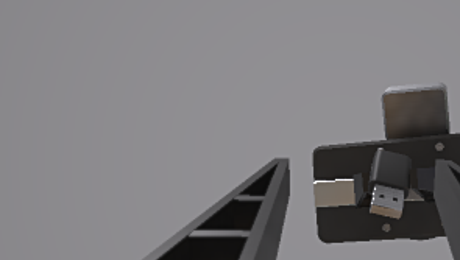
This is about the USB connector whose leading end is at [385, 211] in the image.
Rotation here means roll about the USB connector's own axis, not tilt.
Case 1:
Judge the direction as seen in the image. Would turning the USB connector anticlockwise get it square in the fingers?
Yes

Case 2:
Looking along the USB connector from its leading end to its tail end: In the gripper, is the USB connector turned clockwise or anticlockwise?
Clockwise

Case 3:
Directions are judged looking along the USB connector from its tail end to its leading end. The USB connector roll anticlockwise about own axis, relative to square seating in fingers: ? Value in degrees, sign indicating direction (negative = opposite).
21

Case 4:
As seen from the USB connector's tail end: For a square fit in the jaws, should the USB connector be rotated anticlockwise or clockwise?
Clockwise
